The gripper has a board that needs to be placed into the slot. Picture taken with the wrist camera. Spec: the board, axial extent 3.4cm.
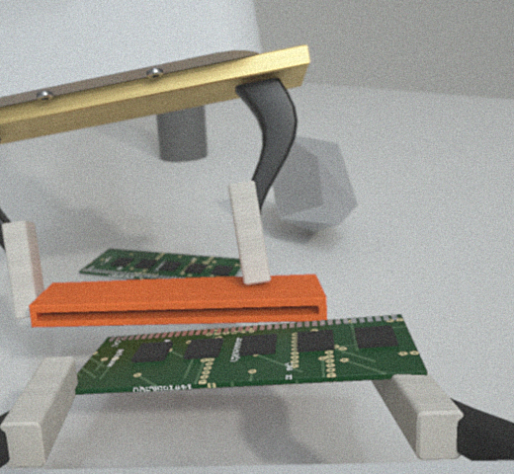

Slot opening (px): [173, 313]
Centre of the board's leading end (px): [245, 328]
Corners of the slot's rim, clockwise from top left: [39, 312], [315, 305], [315, 314], [40, 320]
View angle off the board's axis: 22.4°
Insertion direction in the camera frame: [0.13, -0.22, 0.97]
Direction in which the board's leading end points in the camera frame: [0.24, -0.22, 0.95]
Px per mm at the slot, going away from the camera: 3.2
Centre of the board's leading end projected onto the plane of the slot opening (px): [244, 321]
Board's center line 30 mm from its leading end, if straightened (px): [246, 377]
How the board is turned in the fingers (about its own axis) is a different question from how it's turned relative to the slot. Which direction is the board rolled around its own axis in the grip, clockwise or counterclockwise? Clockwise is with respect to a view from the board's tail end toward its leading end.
Counterclockwise
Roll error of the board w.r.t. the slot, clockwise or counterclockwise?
Counterclockwise
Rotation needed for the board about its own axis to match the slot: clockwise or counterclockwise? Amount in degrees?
Clockwise, 5.9°
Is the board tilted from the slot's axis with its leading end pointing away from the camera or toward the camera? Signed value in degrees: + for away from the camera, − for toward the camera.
-0.9
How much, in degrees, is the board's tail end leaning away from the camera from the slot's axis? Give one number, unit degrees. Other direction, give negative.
0.9
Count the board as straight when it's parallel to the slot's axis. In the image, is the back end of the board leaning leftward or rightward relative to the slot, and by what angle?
Leftward, 6.3°
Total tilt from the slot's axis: 6.3°
